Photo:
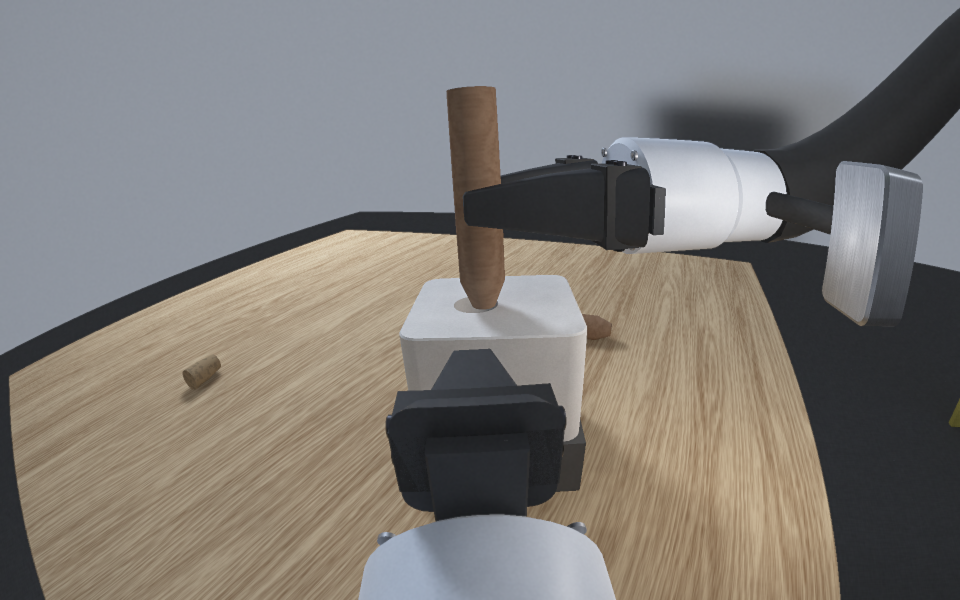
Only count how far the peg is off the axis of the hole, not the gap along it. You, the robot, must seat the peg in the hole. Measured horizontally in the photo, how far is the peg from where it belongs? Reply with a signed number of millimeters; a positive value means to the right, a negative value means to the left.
+3.9 mm
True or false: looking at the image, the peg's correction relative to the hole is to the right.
False
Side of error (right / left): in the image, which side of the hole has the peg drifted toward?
Right
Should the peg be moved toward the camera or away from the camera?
away from the camera
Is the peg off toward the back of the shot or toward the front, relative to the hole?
Toward the front
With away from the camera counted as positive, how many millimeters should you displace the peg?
2.0 mm
